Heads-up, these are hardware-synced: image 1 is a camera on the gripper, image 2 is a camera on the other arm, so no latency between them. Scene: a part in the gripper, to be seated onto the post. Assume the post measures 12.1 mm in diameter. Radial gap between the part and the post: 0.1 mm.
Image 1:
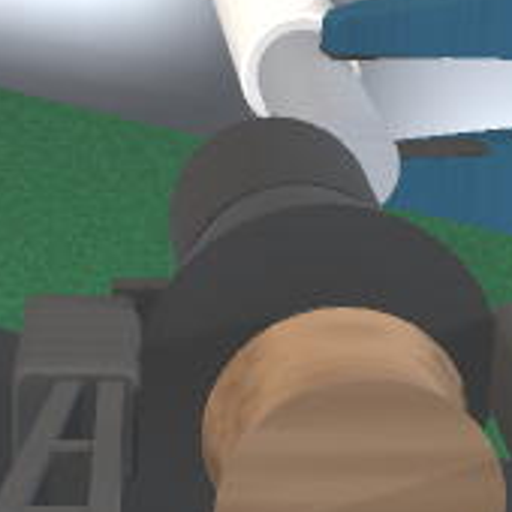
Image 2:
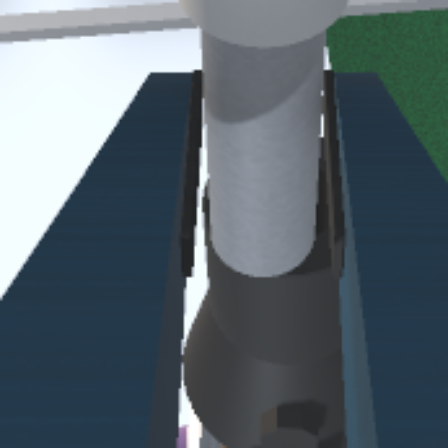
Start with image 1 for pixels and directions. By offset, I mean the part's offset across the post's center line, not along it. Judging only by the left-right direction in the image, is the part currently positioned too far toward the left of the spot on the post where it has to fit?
Yes

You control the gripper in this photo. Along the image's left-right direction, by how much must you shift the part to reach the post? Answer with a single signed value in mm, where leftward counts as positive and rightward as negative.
-9.4 mm

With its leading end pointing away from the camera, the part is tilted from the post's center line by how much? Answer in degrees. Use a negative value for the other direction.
-1
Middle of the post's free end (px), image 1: (345, 167)
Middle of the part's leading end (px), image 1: (271, 214)
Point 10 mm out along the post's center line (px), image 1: (358, 196)
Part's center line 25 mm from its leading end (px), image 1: (297, 302)
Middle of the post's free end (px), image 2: (262, 231)
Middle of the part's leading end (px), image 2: (289, 199)
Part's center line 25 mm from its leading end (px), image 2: (288, 303)
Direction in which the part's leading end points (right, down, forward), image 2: [-0.01, -0.71, -0.70]
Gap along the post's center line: 6.4 mm
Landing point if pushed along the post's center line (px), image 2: (290, 169)
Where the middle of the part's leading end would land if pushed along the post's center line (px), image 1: (265, 195)
